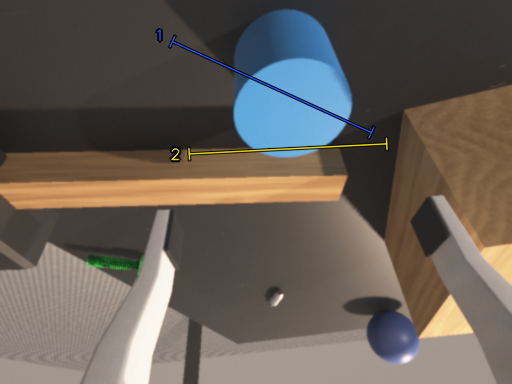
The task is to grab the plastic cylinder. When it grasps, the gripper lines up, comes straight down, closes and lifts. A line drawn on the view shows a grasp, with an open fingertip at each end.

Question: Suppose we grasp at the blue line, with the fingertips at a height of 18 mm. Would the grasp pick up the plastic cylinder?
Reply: Yes

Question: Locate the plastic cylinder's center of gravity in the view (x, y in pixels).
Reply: [286, 86]
